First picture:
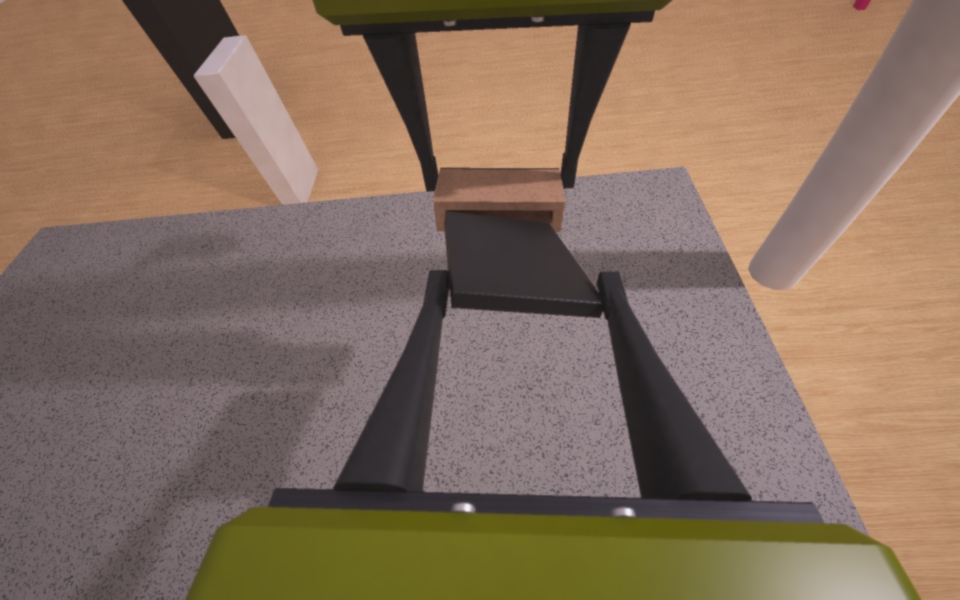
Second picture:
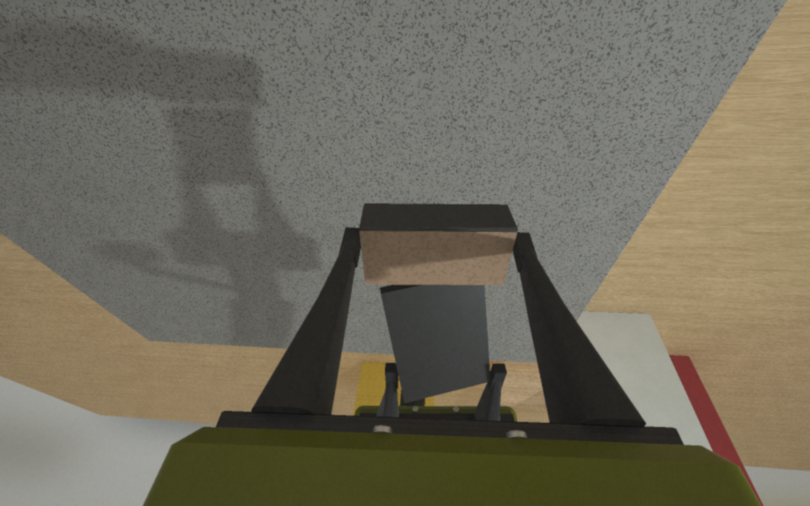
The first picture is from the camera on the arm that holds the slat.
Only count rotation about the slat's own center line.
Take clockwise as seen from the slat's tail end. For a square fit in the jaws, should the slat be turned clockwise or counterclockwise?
counterclockwise
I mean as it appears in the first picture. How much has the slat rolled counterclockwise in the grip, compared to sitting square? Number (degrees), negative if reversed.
-10
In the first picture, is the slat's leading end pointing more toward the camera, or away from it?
away
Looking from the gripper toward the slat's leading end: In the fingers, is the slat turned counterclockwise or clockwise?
clockwise
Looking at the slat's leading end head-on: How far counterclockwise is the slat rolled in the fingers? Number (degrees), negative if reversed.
10
